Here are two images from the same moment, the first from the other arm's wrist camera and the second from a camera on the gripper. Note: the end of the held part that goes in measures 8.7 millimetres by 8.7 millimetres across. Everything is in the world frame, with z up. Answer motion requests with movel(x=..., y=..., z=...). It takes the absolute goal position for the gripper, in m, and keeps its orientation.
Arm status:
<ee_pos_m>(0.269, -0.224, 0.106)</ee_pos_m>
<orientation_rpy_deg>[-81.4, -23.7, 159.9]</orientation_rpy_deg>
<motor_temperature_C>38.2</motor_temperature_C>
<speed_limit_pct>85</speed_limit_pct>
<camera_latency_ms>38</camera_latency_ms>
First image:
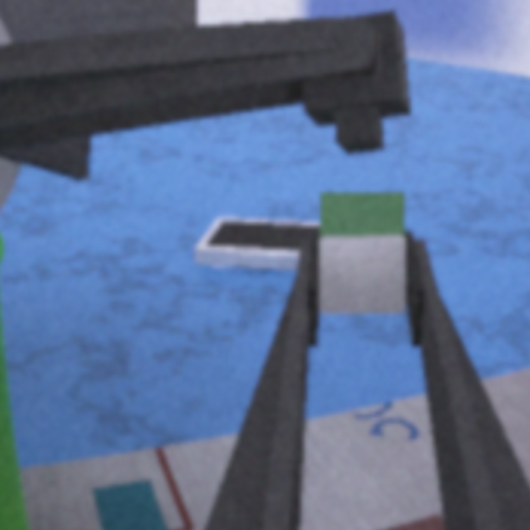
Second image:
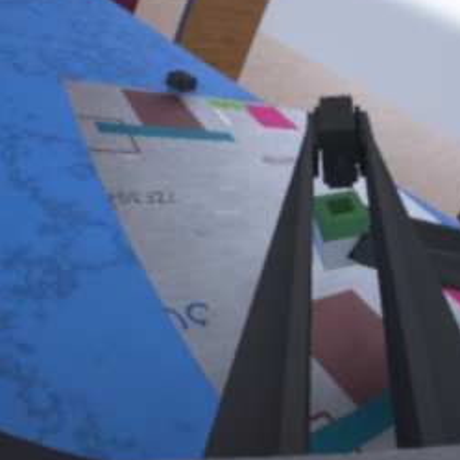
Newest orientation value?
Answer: [-81.4, -23.7, 159.9]
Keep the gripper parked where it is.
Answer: movel(x=0.269, y=-0.224, z=0.106)
